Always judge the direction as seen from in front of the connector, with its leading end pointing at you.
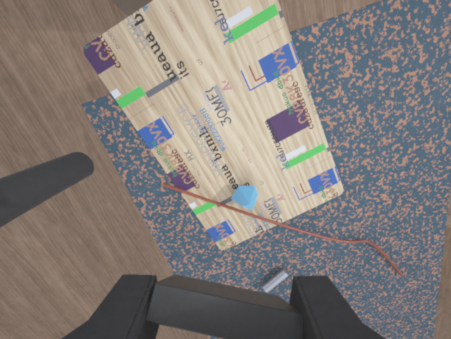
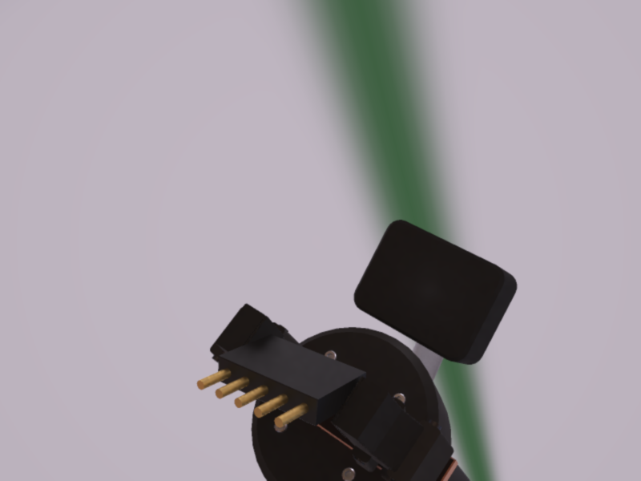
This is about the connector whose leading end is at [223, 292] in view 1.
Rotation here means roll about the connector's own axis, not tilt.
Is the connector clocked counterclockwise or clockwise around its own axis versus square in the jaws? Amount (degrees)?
10 degrees counterclockwise
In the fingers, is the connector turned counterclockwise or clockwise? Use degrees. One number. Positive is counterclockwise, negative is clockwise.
10
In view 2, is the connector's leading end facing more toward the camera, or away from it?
toward
